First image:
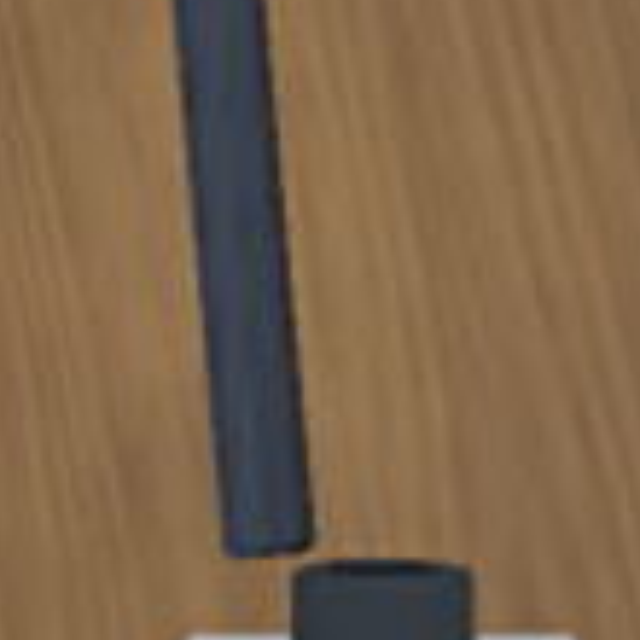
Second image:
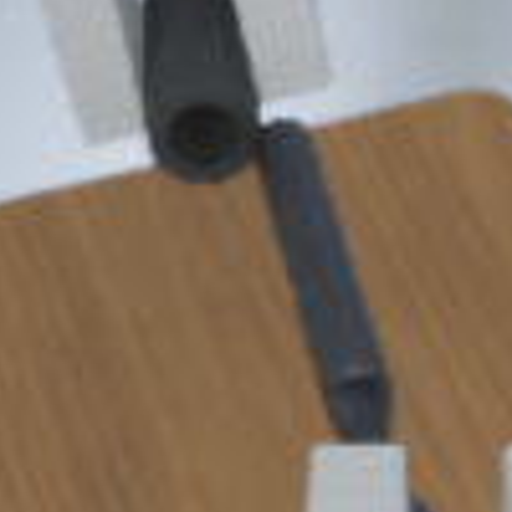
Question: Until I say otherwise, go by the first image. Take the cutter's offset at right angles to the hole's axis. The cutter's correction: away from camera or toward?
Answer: Toward the camera.

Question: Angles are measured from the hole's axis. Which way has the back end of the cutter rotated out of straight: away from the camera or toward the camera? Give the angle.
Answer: Away from the camera, 6°

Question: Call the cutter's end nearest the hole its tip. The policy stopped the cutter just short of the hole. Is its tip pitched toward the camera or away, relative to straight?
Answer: Its tip is pitched toward the camera.

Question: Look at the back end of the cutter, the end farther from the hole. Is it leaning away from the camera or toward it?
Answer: Away

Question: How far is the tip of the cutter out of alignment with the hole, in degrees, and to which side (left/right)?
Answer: 6 degrees, right

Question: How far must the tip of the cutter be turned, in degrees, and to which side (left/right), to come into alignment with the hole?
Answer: 6 degrees, left

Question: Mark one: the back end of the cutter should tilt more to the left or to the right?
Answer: right

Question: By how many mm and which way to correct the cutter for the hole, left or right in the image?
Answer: 7.2 mm right
